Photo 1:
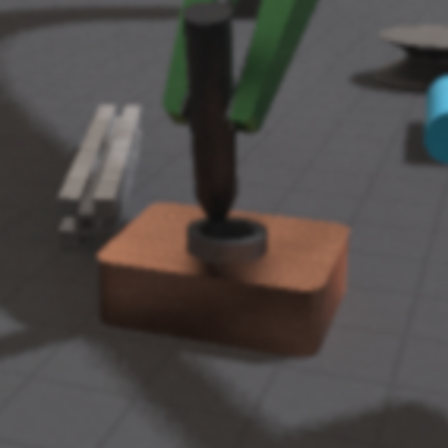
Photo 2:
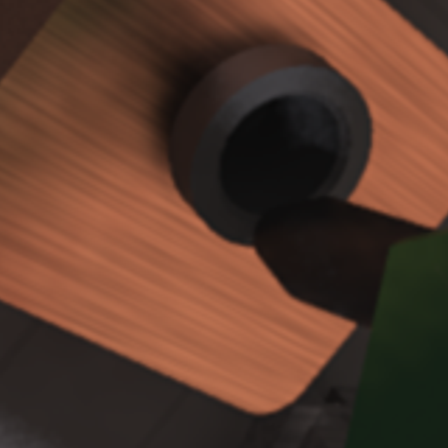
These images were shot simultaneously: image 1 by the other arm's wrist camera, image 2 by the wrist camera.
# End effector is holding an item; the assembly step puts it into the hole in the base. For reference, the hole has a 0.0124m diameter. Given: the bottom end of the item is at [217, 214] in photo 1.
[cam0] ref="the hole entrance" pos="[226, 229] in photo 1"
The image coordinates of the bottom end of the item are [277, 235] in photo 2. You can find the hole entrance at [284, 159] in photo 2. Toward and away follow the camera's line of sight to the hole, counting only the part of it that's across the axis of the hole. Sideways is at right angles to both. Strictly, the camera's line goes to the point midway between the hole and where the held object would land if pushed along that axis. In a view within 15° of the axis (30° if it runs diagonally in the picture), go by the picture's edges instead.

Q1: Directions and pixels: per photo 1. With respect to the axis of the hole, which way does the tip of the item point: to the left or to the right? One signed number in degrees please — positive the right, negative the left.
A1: 3
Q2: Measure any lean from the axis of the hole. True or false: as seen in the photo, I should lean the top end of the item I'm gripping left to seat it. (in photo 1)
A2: False
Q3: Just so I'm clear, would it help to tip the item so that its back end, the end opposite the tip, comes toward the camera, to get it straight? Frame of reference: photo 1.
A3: No
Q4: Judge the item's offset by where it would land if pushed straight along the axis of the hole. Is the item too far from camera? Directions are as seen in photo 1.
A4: Yes
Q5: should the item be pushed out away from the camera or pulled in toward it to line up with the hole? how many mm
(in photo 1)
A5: pulled in toward the camera, 7 mm
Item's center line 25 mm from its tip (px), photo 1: [212, 123]
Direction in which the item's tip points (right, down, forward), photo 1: [0.10, 0.78, 0.61]
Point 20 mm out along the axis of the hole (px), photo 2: [399, 274]
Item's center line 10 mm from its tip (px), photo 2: [347, 260]
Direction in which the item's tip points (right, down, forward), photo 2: [-0.70, -0.24, 0.67]
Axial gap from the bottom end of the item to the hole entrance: 1 mm
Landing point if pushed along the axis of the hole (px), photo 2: [272, 229]
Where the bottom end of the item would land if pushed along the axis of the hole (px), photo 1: [216, 218]
